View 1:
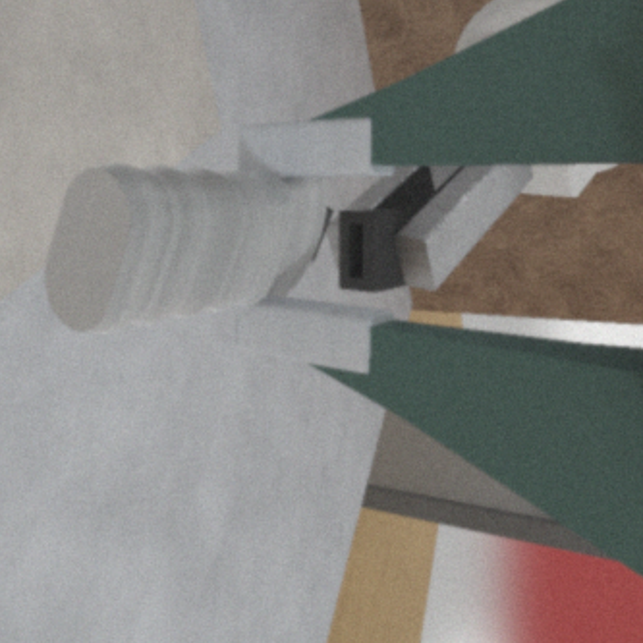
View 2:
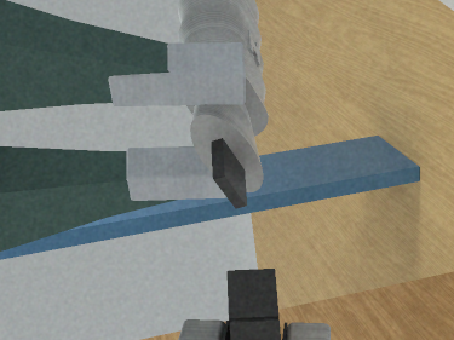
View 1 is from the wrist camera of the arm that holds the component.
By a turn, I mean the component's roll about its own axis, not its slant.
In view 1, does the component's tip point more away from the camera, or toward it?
away

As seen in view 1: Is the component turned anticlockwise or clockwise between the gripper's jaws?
clockwise

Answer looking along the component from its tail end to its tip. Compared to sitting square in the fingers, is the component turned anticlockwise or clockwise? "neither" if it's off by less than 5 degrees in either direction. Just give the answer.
clockwise
